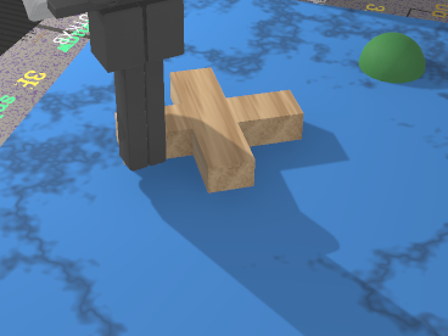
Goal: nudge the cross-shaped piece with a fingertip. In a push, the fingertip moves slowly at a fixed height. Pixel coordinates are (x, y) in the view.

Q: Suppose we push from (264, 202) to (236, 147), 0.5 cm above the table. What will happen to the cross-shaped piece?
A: It slides, and turns counterclockwise by about 10° (seen from above).
